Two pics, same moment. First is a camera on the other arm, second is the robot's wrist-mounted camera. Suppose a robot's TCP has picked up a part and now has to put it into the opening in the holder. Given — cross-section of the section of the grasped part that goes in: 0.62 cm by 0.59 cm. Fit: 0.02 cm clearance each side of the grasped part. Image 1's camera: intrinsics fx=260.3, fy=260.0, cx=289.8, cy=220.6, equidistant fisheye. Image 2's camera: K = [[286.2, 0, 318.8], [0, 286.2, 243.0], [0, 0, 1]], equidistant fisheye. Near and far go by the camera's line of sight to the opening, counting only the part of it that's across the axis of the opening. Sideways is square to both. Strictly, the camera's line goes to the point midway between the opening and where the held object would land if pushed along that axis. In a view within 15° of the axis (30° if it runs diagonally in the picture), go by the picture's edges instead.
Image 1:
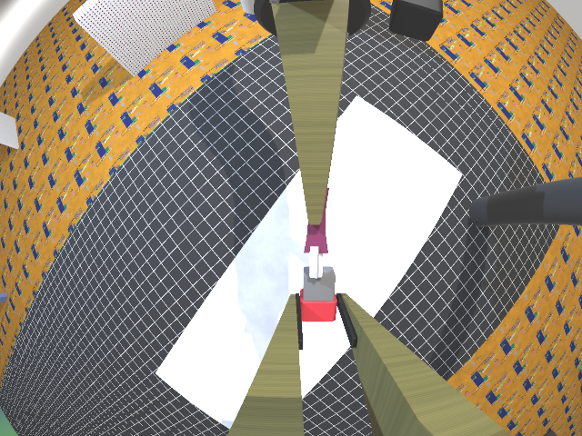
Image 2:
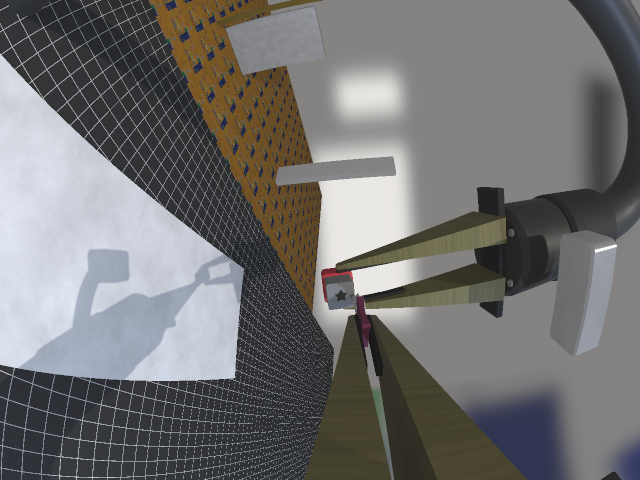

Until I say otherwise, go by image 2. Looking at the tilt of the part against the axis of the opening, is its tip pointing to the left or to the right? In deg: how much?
5 deg right
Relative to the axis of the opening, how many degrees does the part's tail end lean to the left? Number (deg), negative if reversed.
+5
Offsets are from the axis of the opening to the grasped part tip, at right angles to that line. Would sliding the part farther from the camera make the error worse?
Yes
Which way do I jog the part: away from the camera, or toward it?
toward
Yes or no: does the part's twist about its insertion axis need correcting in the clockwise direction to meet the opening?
No
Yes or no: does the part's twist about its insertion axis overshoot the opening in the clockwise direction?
Yes
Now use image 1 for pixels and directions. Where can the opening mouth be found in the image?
(318, 271)
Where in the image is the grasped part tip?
(315, 277)
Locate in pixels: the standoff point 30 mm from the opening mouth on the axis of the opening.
(320, 211)
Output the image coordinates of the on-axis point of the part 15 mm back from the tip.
(316, 245)
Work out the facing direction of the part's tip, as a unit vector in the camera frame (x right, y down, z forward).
[-0.01, 1.00, 0.06]
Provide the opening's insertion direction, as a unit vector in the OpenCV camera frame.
[0.00, 0.99, 0.15]
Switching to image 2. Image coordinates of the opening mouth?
(341, 295)
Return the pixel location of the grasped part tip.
(357, 297)
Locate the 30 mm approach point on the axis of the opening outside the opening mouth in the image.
(349, 321)
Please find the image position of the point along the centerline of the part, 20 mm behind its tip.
(360, 313)
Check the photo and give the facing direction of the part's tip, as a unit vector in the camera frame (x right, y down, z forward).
[0.04, -0.21, 0.98]
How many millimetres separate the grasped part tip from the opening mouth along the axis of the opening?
0.4 mm
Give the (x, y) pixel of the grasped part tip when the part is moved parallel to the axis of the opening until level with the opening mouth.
(357, 297)
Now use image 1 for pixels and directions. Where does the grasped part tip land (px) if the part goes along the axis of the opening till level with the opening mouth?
(315, 277)
